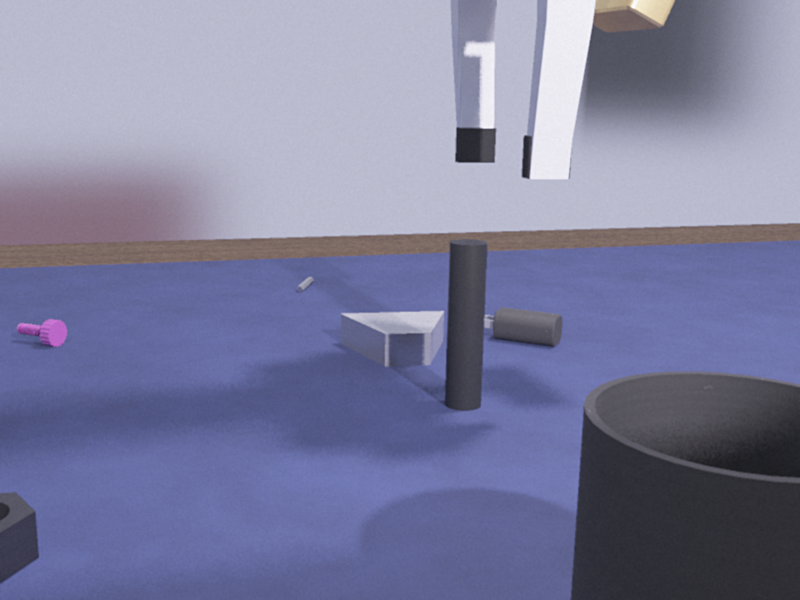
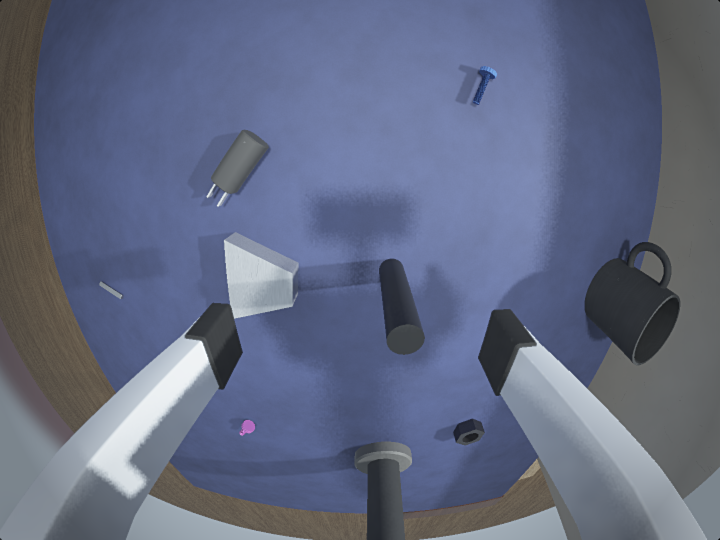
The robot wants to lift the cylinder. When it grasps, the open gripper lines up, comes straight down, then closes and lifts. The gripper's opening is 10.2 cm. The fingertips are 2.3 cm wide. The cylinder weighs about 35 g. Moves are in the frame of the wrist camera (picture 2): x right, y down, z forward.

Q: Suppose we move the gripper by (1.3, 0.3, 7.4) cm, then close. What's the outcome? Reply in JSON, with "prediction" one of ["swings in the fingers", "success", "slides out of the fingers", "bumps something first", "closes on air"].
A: {"prediction": "success"}

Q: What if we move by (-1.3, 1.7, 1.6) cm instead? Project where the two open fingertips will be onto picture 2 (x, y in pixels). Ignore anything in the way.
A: (229, 355) and (442, 363)

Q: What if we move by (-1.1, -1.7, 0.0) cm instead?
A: (213, 288) and (462, 294)

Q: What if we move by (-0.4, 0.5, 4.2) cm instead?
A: (263, 322) and (446, 327)

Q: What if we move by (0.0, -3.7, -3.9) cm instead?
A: (181, 228) and (542, 235)
